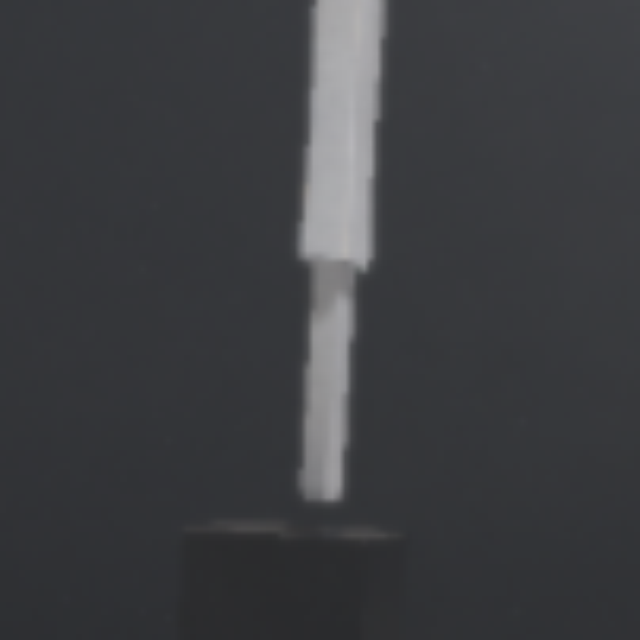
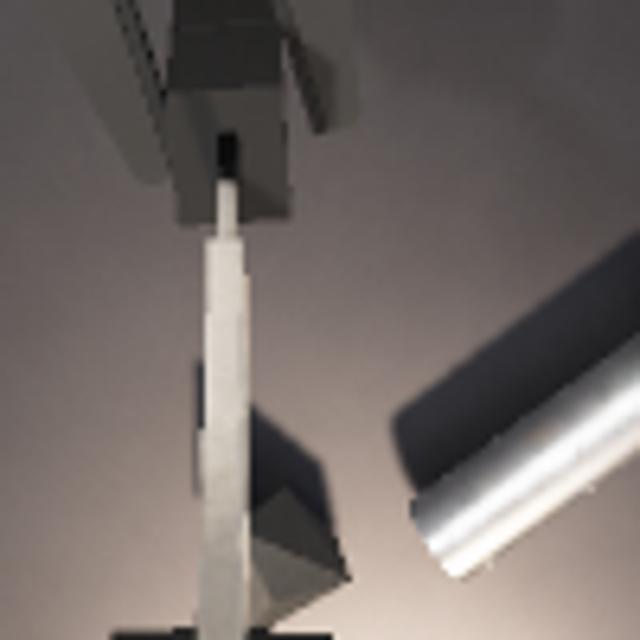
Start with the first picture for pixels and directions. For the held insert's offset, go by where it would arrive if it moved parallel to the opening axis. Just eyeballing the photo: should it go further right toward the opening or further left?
It should go further left.

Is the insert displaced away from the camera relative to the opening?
Yes
